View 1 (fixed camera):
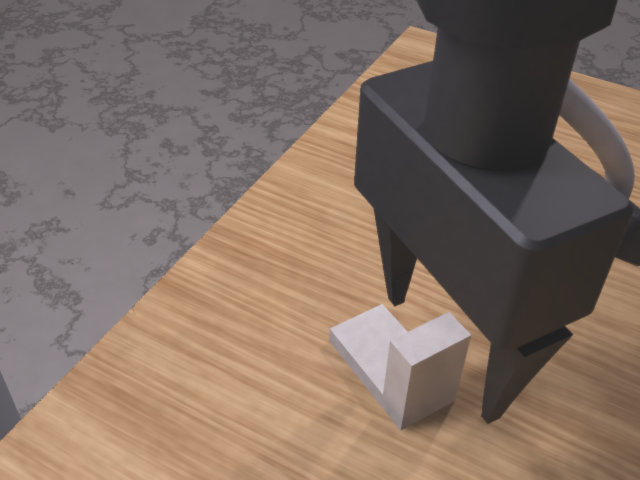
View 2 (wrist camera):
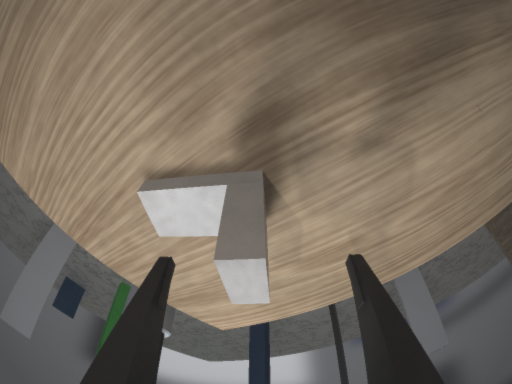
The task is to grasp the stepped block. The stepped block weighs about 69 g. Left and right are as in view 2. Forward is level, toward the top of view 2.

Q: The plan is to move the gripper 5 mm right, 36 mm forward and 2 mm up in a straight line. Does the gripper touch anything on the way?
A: No
